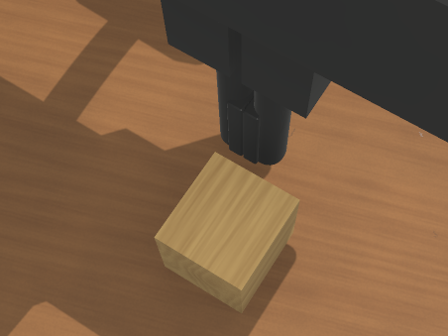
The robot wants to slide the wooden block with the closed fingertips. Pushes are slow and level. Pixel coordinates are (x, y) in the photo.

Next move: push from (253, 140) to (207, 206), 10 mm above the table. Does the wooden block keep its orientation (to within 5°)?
No.
